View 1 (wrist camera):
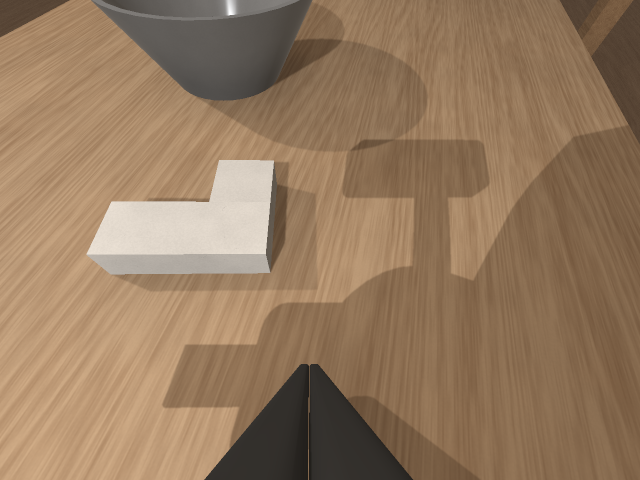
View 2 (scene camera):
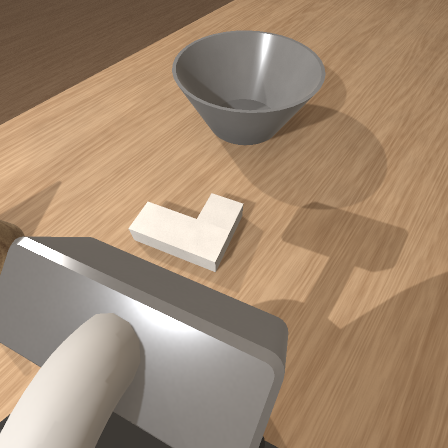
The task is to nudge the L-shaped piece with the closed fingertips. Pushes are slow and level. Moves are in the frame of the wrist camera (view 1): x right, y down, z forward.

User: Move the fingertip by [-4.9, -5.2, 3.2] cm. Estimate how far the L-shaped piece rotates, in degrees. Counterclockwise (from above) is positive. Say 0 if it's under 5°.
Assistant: 0

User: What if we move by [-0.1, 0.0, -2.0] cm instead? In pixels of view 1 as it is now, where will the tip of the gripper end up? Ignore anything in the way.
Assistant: [304, 403]

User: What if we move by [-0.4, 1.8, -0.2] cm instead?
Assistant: [297, 426]
